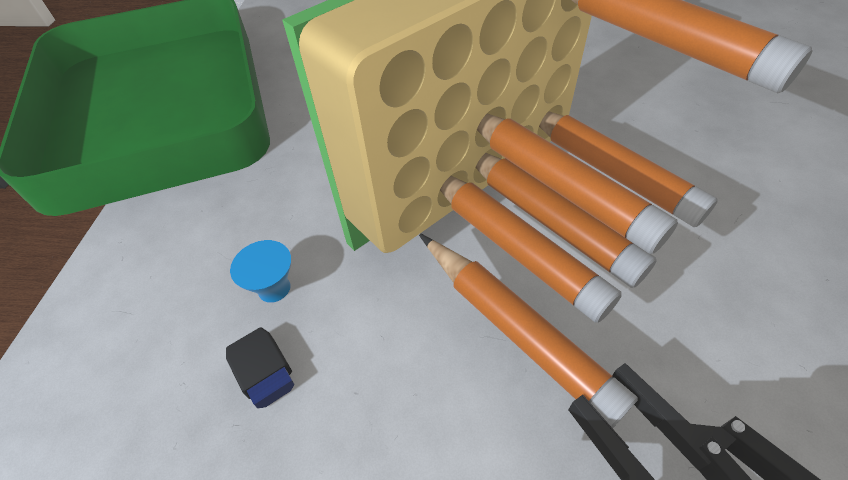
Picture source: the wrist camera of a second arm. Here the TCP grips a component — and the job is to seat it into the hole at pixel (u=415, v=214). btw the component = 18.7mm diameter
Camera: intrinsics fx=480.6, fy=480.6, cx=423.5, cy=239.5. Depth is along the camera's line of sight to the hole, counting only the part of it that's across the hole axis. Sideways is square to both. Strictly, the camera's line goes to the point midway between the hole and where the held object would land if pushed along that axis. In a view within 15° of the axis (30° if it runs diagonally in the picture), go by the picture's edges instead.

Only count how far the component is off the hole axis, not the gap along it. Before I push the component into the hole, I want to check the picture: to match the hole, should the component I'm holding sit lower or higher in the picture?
higher

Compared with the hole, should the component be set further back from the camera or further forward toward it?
Further forward

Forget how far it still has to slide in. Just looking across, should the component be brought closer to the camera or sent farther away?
closer

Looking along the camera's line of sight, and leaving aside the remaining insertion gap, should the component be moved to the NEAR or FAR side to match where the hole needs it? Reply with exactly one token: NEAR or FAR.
NEAR
